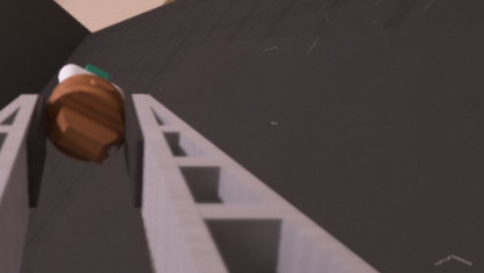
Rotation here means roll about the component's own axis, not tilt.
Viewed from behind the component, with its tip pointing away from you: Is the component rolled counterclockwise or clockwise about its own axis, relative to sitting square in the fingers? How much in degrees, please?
27 degrees clockwise
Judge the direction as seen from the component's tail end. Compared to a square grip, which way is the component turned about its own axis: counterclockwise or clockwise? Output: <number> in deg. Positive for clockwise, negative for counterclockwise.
27
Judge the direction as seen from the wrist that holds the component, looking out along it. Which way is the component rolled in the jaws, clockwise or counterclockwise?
clockwise
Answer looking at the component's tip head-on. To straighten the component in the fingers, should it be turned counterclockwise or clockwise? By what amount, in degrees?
27 degrees clockwise
